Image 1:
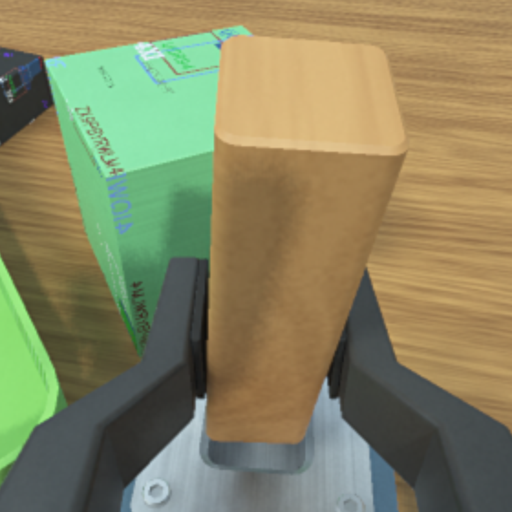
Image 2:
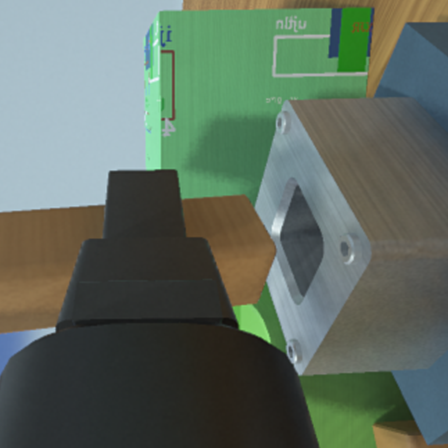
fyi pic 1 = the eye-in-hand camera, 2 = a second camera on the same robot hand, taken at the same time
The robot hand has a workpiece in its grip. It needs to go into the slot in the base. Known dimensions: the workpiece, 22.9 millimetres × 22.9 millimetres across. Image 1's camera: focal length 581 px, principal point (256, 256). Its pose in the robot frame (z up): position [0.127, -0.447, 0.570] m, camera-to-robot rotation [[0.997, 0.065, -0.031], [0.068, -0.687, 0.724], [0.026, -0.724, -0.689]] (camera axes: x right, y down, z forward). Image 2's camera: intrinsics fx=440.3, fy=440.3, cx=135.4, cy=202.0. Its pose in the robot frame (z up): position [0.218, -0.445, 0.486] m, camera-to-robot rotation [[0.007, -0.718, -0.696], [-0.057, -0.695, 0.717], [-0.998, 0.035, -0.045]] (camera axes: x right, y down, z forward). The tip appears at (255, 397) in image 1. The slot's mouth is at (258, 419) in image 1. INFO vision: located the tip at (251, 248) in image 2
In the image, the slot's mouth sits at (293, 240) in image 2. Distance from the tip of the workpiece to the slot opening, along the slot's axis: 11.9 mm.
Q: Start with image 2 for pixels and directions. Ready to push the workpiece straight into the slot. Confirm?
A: Not yet. Swing the workpiece's tail end 3° up in the image and 7° away from the camera, pivoting on its tip. Twist it 4° clockwise, as seen from its tail end. Shift the workpiece 1.6 mm up in the image. Then slide it straight in.
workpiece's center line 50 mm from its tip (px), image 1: (278, 268)
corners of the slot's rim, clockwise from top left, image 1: (217, 376), (306, 382), (305, 468), (205, 460)
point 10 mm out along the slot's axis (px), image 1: (259, 397)
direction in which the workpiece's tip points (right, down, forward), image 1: [-0.08, 0.63, 0.77]
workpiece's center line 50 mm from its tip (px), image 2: (68, 265)
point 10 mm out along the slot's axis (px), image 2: (258, 242)
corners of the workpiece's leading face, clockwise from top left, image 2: (245, 193), (278, 249), (257, 303), (231, 247)
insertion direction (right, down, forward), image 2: [1.00, -0.03, 0.05]
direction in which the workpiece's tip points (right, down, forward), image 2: [0.98, -0.07, 0.17]
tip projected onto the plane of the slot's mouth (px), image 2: (294, 246)
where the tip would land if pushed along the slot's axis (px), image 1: (254, 423)
